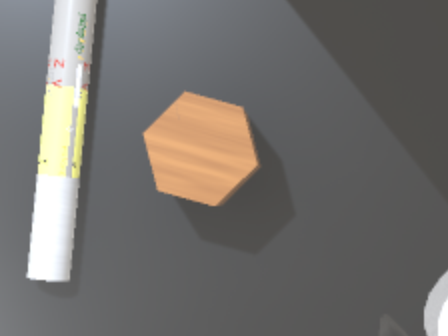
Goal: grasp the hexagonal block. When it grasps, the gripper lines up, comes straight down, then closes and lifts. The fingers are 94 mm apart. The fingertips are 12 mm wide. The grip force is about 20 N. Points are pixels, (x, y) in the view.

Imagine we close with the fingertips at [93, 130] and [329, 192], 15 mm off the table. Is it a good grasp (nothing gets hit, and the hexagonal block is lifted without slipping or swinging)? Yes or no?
Yes
